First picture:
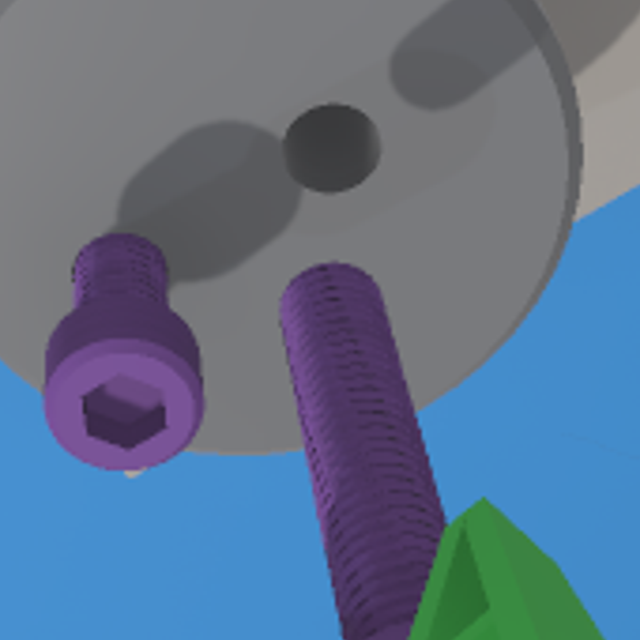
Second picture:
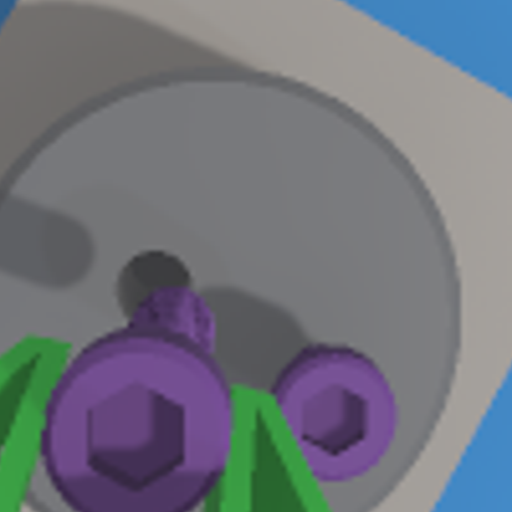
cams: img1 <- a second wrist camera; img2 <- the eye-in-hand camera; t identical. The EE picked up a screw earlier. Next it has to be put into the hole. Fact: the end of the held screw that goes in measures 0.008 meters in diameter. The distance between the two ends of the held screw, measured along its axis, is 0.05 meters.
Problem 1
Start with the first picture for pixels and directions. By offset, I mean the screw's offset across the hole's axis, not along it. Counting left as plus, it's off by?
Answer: 2.5 mm
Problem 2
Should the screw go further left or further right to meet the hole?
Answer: right
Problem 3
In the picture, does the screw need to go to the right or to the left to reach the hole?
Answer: It needs to go to the right.
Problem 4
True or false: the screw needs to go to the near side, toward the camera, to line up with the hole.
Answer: True
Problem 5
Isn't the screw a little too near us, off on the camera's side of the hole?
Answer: No
